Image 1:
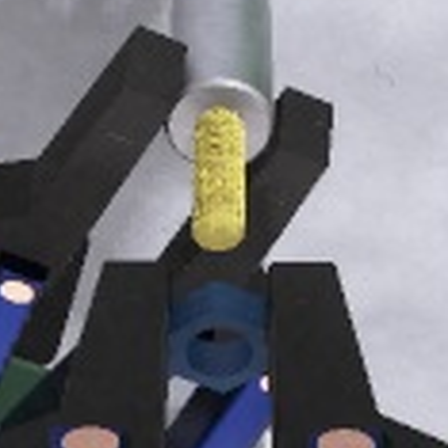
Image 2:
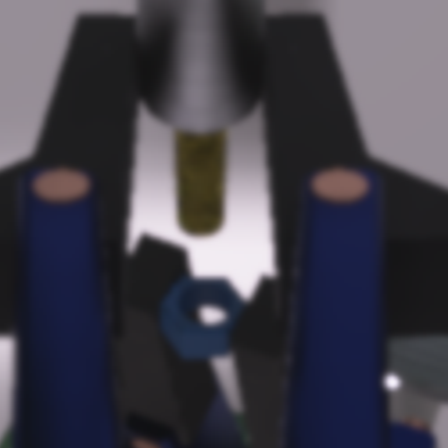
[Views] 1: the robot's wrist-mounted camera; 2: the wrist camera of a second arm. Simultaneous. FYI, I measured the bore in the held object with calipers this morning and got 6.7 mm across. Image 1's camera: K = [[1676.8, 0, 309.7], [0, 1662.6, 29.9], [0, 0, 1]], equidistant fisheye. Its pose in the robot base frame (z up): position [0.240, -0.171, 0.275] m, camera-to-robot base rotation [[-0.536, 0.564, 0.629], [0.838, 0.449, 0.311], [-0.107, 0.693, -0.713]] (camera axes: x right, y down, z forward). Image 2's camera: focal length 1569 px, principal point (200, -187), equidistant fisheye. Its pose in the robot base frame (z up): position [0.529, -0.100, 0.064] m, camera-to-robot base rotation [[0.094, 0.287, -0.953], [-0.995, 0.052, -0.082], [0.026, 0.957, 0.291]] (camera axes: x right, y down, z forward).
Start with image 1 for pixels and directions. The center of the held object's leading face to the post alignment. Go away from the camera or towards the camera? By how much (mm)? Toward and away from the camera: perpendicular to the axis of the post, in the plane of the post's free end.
away, 2 mm

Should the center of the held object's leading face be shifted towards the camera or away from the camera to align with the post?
away

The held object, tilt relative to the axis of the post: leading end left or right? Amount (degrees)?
0°
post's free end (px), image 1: (218, 231)
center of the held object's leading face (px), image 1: (219, 319)
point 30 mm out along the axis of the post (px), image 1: (216, 422)
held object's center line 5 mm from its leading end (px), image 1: (218, 352)
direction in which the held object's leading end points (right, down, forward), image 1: [-0.04, -0.52, 0.85]
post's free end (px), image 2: (200, 221)
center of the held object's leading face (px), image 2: (204, 302)
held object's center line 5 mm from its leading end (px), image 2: (204, 327)
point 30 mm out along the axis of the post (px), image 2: (200, 377)
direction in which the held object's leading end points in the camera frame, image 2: [0.00, -0.85, -0.53]
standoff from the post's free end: 17 mm
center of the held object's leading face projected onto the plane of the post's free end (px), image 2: (205, 211)
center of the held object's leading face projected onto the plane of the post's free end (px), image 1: (220, 220)
